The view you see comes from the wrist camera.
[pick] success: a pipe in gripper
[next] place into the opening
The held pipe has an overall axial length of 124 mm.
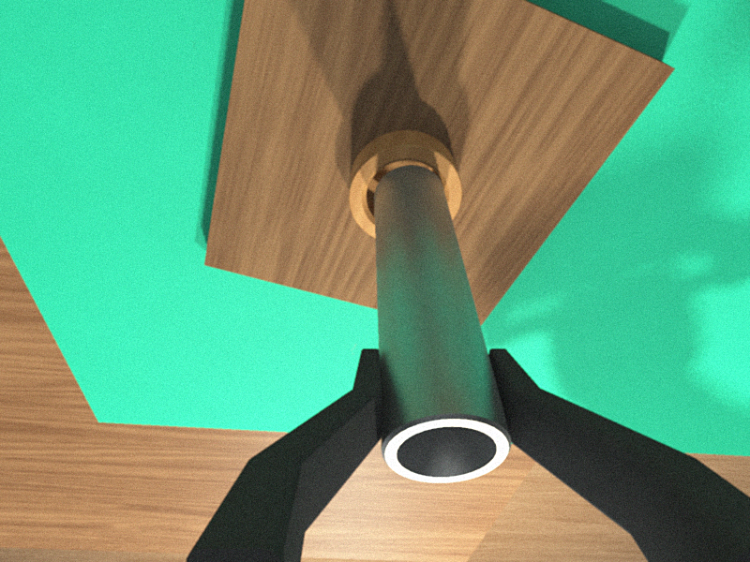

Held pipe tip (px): (409, 197)
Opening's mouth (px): (405, 199)
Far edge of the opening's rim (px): (409, 231)
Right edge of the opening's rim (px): (444, 193)
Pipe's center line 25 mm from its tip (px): (413, 227)
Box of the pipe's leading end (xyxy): [374, 165, 444, 226]

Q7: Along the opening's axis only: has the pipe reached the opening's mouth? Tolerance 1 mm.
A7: Yes
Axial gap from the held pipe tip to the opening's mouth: 0.3 mm
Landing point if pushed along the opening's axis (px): (409, 197)
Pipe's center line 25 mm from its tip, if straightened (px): (413, 228)
